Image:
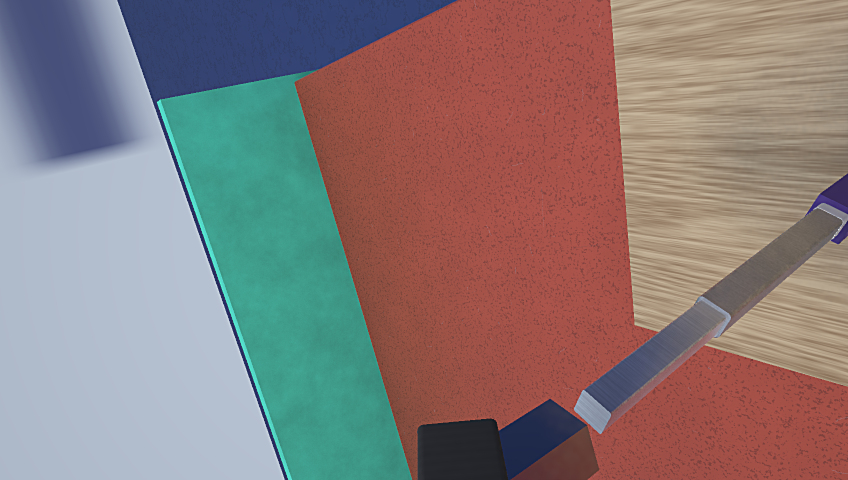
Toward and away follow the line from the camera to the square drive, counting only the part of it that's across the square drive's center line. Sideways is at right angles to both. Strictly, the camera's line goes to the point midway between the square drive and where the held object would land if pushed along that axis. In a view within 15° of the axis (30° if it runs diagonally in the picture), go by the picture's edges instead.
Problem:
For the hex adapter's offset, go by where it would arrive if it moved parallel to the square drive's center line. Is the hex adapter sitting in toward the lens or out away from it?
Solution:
in

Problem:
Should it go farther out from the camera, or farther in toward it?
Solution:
Farther out from the camera, 1 mm.

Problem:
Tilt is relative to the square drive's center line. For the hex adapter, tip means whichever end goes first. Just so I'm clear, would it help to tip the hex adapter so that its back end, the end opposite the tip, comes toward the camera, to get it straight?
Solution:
No

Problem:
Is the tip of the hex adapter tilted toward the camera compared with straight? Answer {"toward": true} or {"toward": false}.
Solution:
{"toward": false}

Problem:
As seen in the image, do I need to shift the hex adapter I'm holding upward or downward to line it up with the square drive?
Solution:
upward

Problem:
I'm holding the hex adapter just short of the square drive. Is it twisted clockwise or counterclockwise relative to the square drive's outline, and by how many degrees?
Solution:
Counterclockwise, 12 degrees.

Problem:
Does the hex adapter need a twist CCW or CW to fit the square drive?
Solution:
It needs a 12° twist CW.

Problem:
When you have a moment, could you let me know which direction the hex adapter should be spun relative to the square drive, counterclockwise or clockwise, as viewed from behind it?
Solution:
Clockwise

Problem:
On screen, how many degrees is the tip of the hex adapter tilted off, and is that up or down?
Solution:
3°, down

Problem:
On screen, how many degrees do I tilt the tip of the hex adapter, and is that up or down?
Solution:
3°, up
